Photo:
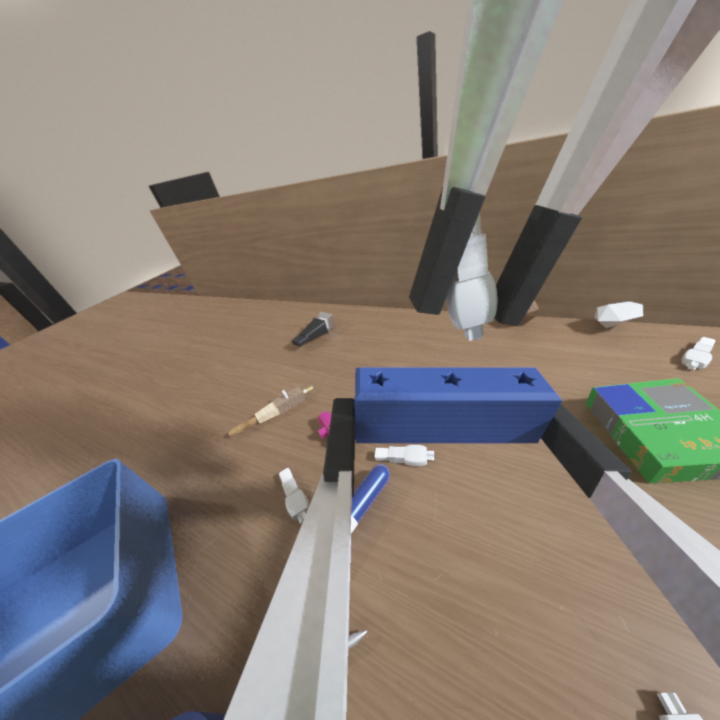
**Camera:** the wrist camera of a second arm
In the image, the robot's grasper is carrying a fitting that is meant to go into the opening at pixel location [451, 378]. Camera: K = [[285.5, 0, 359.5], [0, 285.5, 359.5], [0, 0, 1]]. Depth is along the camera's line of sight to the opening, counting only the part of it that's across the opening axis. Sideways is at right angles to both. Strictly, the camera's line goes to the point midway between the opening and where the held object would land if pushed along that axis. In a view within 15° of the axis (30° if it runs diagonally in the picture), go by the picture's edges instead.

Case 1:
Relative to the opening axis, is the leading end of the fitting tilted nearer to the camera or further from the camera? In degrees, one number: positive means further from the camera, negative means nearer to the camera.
-4.5
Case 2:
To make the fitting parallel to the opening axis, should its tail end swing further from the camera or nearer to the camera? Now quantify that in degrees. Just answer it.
nearer, 4.5 degrees
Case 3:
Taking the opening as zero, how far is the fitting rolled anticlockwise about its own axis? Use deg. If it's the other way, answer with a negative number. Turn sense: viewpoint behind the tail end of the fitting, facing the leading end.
4.4
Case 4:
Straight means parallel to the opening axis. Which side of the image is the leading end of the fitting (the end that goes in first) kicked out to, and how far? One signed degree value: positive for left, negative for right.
-17.8°
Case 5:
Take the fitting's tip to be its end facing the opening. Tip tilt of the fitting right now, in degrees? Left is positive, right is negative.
-17.8°
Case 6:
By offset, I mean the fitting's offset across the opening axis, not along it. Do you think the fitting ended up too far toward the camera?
No
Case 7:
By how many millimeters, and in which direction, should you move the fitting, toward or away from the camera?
17 mm toward the camera
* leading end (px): [474, 337]
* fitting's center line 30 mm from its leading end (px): [467, 260]
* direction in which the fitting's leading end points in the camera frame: [0.25, 0.88, 0.40]
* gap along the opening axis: 10 mm
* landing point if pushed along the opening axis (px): [468, 358]
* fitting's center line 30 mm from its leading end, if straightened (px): [495, 261]
